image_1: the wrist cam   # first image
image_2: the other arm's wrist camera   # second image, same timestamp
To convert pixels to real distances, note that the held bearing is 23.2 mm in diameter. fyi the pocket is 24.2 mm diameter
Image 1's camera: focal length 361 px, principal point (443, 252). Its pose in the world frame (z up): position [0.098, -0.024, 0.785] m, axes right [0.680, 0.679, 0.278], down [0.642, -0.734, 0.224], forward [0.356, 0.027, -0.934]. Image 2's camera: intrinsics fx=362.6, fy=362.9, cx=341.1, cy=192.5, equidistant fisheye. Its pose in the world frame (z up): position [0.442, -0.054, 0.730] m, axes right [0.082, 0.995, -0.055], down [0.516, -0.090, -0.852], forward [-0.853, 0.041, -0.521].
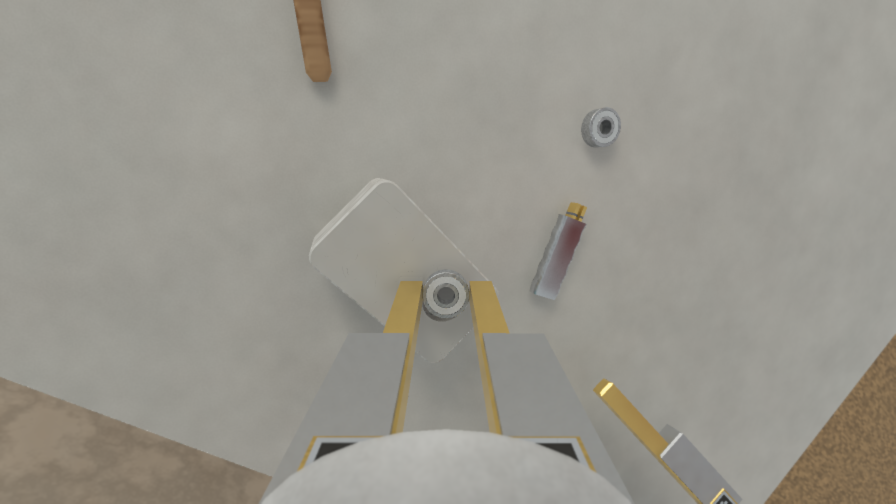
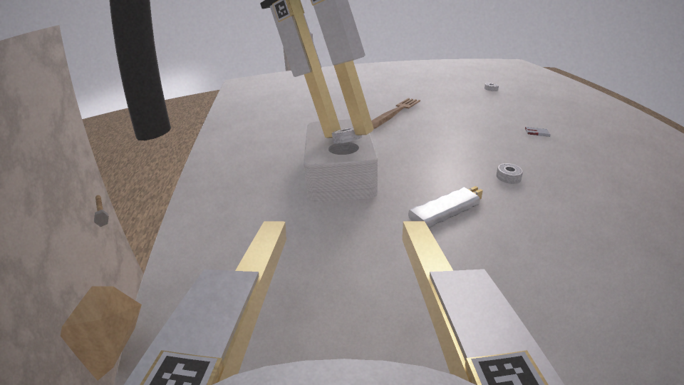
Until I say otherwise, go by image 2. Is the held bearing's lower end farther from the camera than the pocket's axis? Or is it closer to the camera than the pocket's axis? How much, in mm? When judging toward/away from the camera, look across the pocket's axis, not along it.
5.3 mm farther

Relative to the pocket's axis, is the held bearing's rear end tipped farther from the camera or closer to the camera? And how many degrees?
15 deg farther

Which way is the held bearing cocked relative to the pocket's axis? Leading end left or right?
Right

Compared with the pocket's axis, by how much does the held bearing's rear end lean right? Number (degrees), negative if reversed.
-9

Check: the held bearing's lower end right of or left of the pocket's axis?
Right

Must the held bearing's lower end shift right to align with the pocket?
No
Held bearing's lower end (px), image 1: (446, 291)
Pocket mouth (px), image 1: (444, 300)
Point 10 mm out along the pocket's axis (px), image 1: (450, 307)
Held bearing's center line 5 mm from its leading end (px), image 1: (446, 294)
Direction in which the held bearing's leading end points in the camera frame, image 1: [0.01, -0.14, 0.99]
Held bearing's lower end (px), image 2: (348, 139)
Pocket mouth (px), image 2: (343, 148)
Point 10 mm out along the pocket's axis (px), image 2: (342, 136)
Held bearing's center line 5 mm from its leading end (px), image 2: (346, 133)
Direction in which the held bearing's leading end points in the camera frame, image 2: [0.21, 0.94, 0.28]
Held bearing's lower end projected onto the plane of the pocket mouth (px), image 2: (348, 145)
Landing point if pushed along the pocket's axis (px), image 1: (443, 288)
